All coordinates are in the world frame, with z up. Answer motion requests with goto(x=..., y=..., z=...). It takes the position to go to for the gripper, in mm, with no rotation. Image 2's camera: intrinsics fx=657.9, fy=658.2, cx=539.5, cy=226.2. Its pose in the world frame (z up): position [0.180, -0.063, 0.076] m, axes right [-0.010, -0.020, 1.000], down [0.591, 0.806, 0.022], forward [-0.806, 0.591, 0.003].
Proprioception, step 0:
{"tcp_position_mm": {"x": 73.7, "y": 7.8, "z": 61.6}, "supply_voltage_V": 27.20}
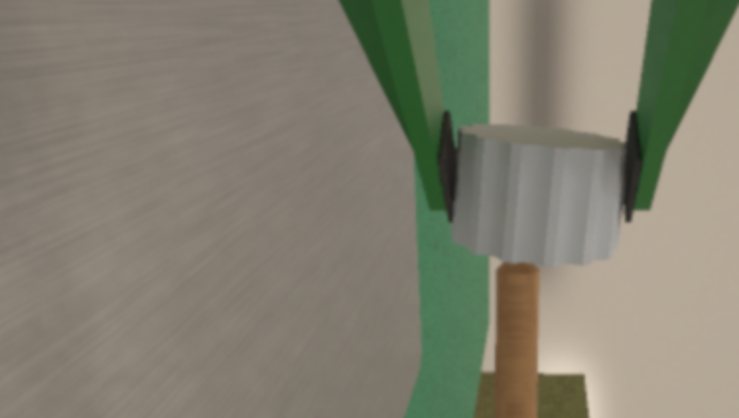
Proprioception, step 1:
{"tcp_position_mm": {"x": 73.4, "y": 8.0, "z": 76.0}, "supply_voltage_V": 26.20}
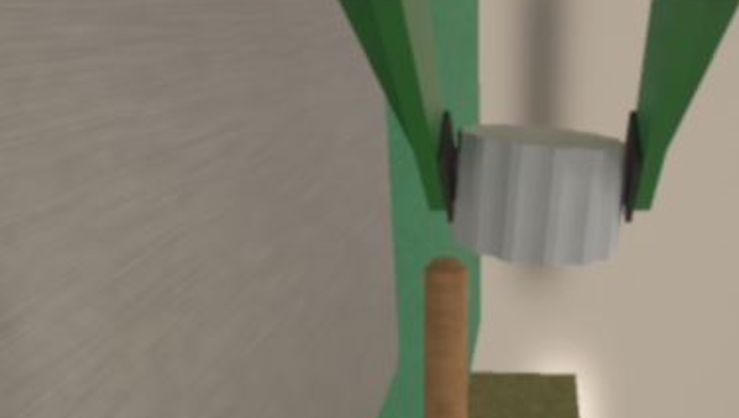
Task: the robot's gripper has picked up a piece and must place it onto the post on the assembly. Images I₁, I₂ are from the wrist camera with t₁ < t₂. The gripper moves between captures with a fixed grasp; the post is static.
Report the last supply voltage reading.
26.20 V
